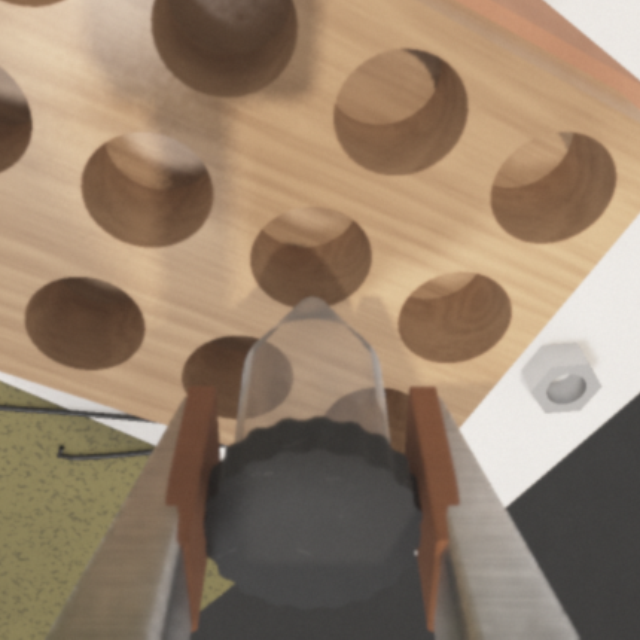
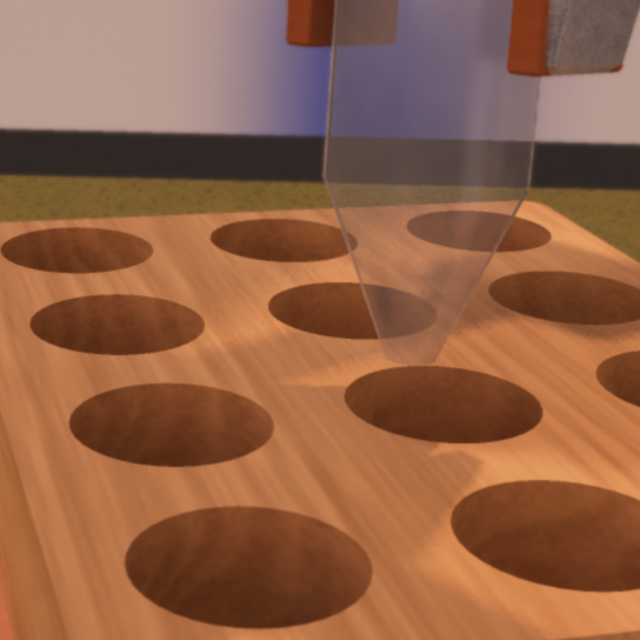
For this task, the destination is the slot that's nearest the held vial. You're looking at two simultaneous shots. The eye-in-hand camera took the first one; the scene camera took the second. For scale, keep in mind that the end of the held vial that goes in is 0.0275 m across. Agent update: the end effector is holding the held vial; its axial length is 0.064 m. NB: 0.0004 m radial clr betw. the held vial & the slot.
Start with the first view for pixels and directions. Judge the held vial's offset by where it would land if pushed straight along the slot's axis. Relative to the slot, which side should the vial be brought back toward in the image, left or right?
Right
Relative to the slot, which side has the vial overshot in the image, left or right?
Left
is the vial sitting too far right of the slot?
no
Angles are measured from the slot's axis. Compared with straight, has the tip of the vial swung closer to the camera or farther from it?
farther
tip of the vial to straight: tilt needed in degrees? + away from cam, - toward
-5°
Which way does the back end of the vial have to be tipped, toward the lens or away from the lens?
Away from the lens
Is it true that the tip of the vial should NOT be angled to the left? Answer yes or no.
no
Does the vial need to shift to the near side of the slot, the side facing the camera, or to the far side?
near
